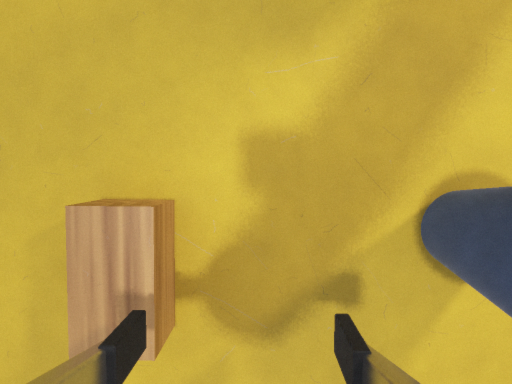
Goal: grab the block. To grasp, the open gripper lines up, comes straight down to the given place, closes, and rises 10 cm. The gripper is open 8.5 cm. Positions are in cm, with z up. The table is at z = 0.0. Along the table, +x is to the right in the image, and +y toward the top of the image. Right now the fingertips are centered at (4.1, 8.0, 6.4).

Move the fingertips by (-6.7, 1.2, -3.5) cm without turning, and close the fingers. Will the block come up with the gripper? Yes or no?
Yes

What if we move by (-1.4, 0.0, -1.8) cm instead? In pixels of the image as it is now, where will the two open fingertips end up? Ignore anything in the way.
(129, 313) and (298, 316)

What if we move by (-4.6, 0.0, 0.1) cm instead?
(45, 328) and (231, 332)

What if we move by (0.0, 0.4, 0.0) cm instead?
(146, 320) and (334, 323)

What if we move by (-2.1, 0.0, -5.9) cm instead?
(143, 286) and (280, 289)

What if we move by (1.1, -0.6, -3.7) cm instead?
(188, 311) and (340, 314)

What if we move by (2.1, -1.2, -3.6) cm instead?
(205, 322) and (358, 325)
